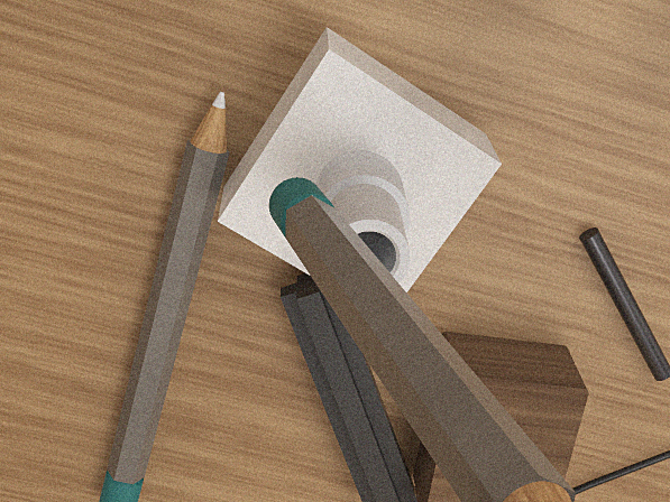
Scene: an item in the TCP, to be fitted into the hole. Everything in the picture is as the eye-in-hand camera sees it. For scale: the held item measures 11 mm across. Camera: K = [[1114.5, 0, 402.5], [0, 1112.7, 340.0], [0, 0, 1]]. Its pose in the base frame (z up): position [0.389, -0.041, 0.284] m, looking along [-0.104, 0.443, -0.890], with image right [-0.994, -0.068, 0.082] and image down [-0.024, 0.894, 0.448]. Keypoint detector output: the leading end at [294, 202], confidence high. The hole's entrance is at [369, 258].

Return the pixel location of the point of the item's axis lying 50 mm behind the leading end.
[365, 296]
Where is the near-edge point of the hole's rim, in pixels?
[367, 232]
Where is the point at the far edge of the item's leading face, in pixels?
[296, 223]
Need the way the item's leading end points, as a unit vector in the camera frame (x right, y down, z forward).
[-0.31, -0.41, 0.86]
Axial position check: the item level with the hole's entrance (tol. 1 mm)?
no
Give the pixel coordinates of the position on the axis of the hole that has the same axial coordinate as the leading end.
[370, 268]
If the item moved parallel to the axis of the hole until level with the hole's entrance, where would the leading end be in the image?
[295, 193]
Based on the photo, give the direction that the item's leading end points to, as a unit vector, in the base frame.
[0.23, 0.04, -0.97]
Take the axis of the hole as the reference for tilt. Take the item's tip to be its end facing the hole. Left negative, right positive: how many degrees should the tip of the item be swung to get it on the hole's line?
13°
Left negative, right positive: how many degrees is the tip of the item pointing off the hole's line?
-13°
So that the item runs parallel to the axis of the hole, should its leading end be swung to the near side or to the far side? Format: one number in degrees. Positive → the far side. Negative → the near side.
-1
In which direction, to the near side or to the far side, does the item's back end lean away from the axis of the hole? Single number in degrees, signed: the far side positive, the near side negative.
-1
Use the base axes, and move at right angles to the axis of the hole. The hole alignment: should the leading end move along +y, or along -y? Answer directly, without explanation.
+y
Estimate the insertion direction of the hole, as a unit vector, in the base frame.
[0.00, 0.00, -1.00]
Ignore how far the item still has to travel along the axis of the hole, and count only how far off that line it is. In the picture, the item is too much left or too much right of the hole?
Too much left
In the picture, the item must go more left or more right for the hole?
More right
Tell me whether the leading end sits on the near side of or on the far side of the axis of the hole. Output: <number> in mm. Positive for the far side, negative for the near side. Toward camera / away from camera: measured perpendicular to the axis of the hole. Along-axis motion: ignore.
-15.3
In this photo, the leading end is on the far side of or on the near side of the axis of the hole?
near side
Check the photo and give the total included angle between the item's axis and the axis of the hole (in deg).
13°
